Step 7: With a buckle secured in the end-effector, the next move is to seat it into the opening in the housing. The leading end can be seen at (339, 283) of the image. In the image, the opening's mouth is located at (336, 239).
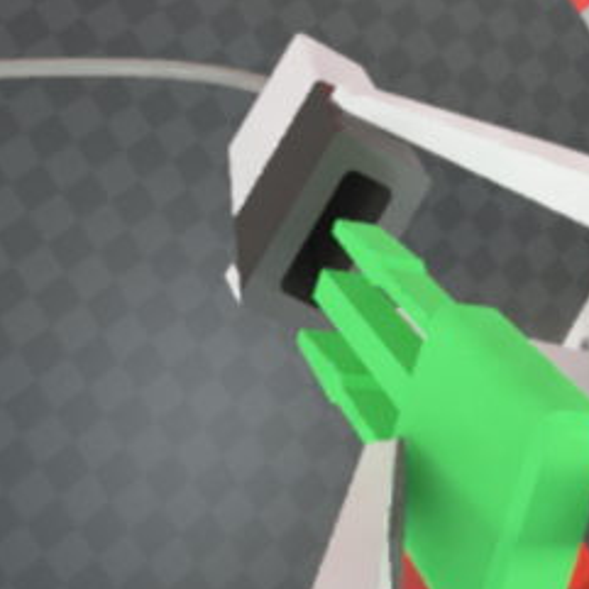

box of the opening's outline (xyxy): [275, 165, 396, 313]
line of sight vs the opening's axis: 25.6°
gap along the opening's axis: 8.3 mm
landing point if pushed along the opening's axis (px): (330, 255)
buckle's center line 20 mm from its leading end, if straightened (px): (363, 371)
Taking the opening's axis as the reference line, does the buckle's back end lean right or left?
right
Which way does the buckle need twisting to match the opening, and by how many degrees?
Clockwise, 11.8°
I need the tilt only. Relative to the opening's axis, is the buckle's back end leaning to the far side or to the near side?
far side
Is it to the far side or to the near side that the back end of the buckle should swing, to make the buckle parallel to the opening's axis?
near side
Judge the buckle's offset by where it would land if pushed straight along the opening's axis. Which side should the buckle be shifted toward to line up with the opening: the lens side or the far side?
the lens side
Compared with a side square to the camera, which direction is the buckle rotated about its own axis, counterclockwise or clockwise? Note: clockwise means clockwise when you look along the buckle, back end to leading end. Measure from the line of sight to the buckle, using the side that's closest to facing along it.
counterclockwise
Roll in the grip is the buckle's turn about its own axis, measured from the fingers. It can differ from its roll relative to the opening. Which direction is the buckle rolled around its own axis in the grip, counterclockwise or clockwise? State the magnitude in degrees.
25.6° clockwise
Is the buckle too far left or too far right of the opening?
left
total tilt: 16.2°
